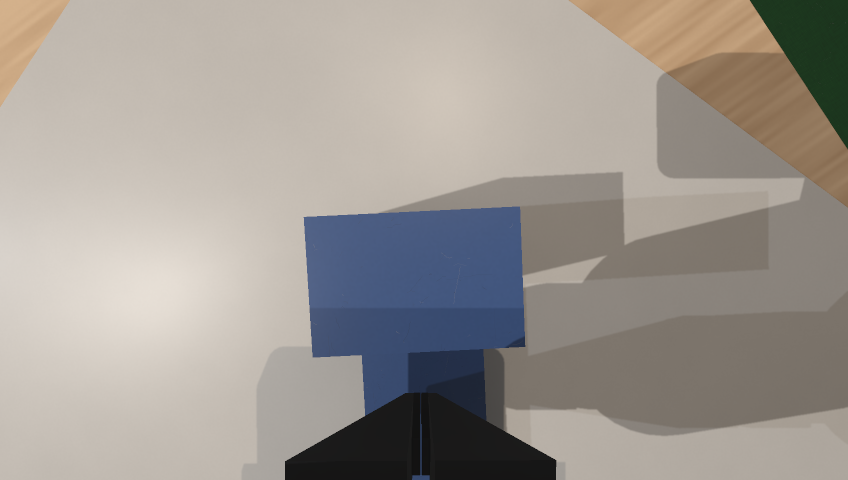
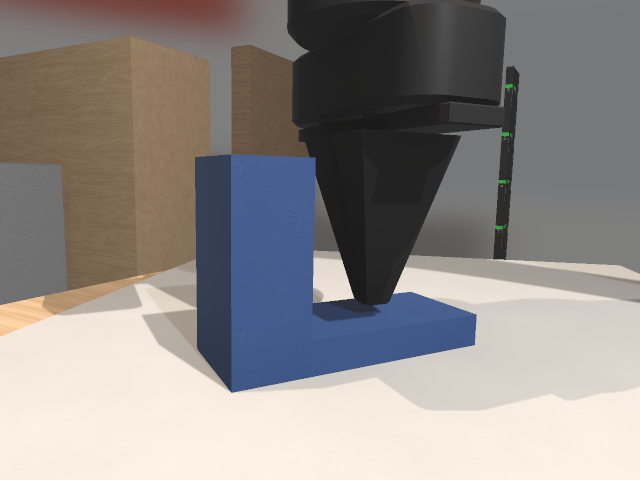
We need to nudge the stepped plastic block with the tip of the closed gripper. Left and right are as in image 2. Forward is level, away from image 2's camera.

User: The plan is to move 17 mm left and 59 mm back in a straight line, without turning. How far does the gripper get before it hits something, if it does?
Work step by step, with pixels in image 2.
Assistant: Path of the gripper's tip: (371, 301) to (333, 354)
Height above the table: 17 mm to 17 mm
After 28 mm, a finger hits the stepped plastic block at (310, 157).
Answer: About 28 mm
